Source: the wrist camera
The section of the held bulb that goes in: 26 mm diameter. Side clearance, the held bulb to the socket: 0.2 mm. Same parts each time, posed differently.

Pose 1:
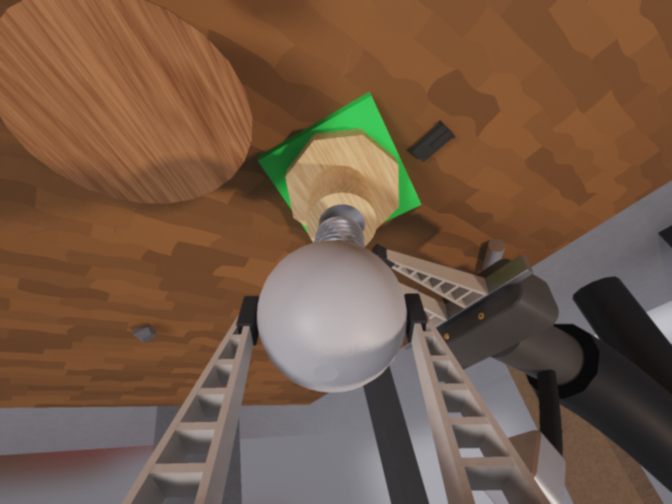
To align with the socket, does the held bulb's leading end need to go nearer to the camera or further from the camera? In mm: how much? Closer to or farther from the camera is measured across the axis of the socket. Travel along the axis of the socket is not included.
Further, 4 mm

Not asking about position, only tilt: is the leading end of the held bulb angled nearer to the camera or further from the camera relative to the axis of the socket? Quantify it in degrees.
Further, 2°

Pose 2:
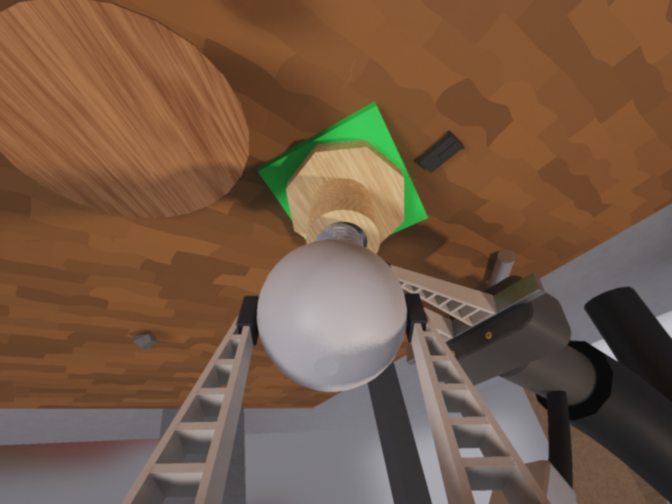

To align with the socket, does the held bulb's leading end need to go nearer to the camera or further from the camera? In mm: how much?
Further, 2 mm

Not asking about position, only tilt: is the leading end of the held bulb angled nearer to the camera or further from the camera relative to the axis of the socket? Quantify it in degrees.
Further, 7°

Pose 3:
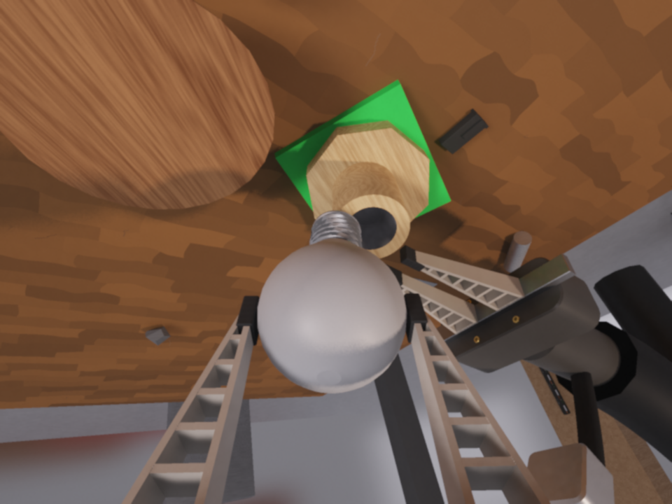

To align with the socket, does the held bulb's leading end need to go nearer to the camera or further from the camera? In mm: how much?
Further, 3 mm

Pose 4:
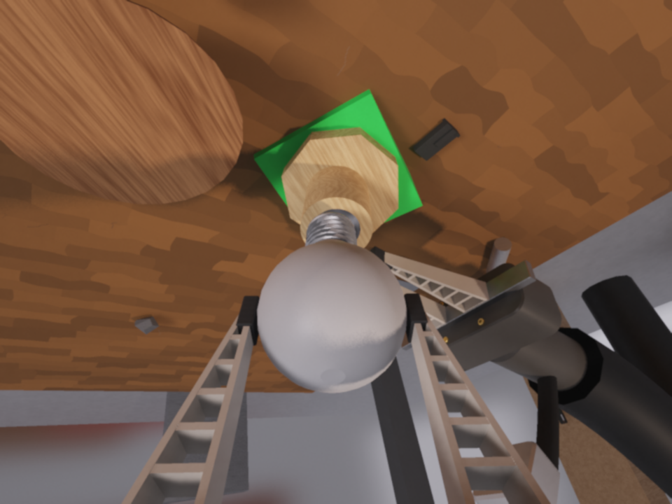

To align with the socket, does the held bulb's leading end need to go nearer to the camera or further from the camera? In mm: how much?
Further, 6 mm

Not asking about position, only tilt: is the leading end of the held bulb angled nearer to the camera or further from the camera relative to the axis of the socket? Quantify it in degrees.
Further, 1°

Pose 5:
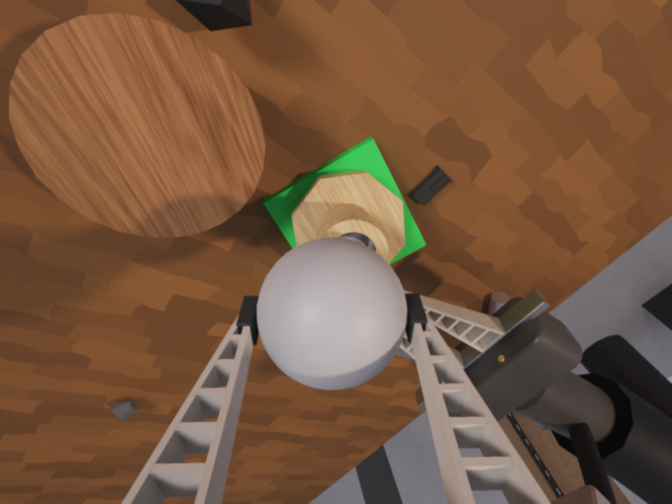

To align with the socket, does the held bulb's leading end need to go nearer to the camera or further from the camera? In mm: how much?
Further, 2 mm

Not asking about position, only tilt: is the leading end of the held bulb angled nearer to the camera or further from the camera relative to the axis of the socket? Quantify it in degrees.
Further, 4°

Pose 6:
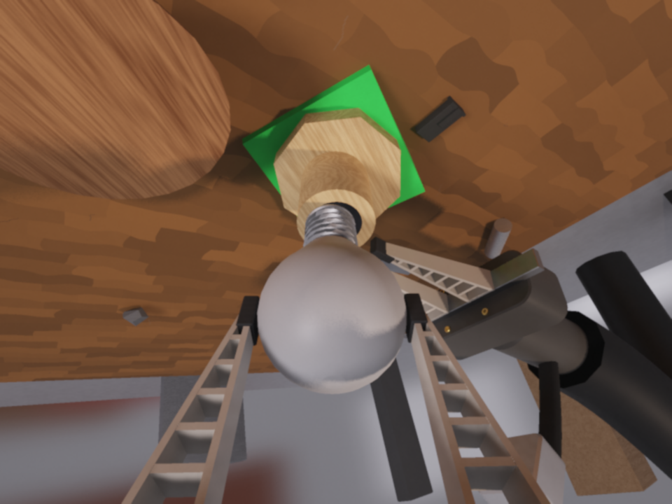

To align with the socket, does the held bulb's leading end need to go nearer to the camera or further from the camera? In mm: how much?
0 mm

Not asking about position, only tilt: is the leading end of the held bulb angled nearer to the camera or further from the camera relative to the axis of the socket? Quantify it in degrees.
0°
